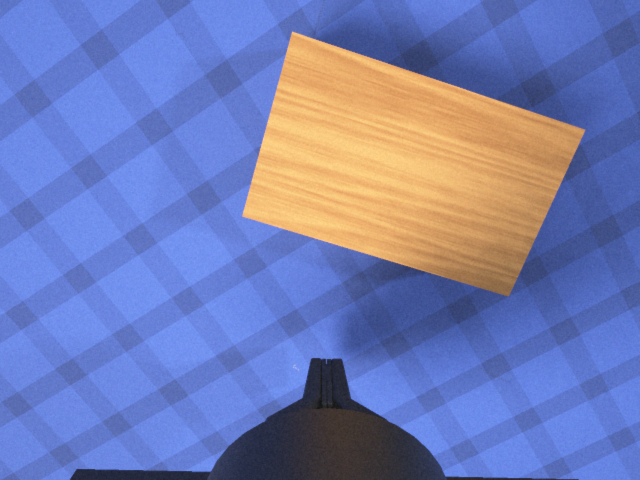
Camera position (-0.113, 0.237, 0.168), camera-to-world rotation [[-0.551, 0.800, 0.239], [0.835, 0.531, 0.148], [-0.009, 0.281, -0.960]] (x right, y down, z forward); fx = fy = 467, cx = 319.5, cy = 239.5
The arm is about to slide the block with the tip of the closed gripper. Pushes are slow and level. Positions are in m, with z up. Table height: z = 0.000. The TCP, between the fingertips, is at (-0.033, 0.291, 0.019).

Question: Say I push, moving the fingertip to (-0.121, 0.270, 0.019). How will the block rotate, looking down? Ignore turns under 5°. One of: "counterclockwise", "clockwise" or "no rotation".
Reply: counterclockwise

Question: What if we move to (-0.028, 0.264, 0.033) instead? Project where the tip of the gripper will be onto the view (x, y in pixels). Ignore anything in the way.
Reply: (248, 373)

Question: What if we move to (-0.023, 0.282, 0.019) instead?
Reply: (290, 387)

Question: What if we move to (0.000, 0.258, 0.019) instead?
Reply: (201, 400)
